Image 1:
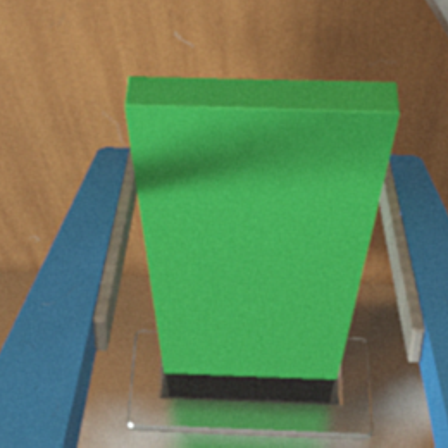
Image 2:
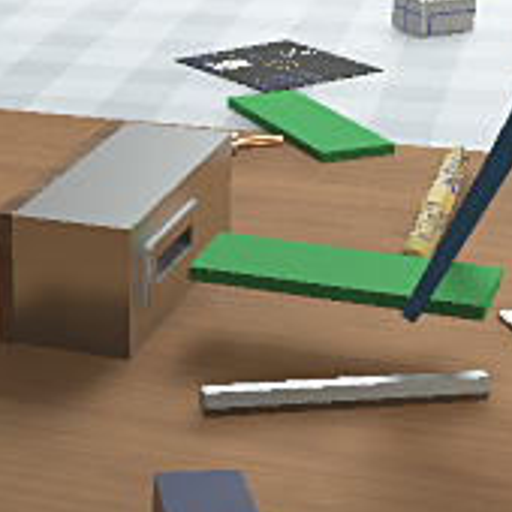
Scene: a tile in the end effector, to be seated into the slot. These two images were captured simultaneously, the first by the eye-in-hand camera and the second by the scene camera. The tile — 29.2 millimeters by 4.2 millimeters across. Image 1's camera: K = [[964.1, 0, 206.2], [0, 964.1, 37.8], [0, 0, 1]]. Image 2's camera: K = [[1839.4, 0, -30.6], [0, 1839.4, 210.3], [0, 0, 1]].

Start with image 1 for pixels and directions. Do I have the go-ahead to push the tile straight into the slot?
Yes. It's lined up and straight, so push it straight in.

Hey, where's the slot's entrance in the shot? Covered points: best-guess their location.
[250, 380]

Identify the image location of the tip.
[250, 364]

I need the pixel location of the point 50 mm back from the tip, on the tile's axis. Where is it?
[256, 222]

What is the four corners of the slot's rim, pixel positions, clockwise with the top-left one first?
[163, 360], [338, 366], [339, 402], [160, 395]

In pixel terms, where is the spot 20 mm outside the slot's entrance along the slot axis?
[251, 337]

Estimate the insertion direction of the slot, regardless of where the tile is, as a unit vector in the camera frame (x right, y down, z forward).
[0.02, 0.63, 0.78]

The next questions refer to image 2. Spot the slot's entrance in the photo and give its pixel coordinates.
[174, 252]

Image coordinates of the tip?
[203, 255]

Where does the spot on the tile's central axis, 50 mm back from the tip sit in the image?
[384, 279]

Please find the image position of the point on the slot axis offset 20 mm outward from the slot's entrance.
[244, 261]

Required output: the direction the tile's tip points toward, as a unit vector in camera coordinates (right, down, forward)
[-0.91, -0.12, 0.39]

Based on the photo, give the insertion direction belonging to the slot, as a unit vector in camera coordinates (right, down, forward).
[-0.91, -0.12, 0.39]

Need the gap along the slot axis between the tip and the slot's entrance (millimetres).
8.4 mm

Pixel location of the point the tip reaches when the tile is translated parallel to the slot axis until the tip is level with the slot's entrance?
[174, 251]

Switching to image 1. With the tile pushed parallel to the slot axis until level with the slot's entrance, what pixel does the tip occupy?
[249, 381]
